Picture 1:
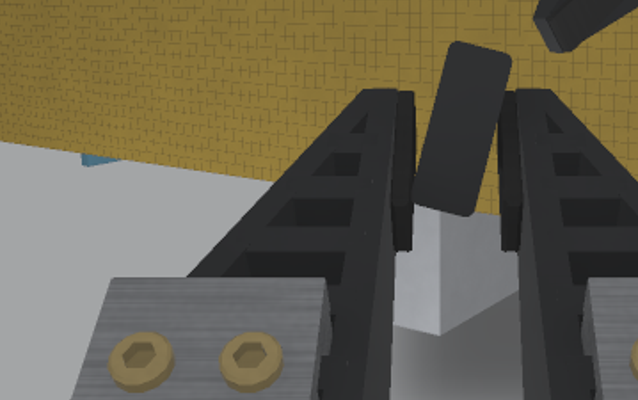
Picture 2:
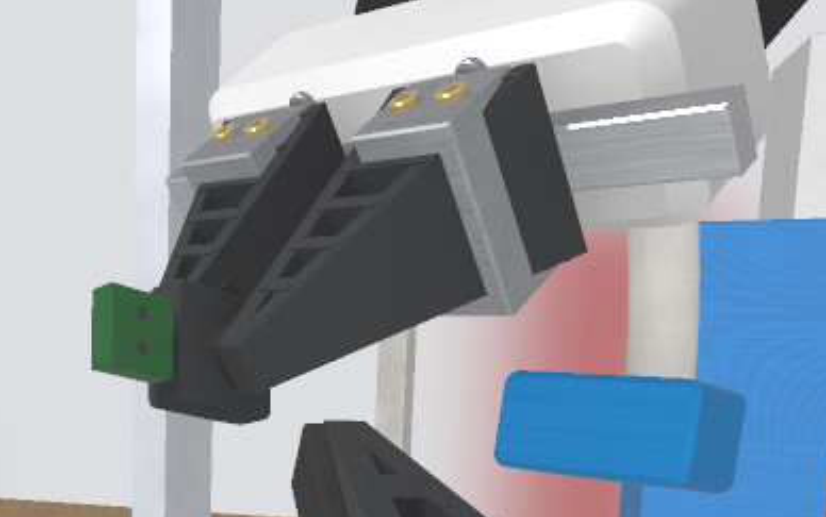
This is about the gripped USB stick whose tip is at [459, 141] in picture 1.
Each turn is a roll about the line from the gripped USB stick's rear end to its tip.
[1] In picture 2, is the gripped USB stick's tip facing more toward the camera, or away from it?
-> toward

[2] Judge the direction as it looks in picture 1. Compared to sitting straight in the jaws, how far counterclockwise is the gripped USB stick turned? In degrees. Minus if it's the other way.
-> -14

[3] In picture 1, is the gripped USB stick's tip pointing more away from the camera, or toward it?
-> away

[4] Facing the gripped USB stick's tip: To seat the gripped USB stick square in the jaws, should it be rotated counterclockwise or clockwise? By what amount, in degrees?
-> clockwise, 14°
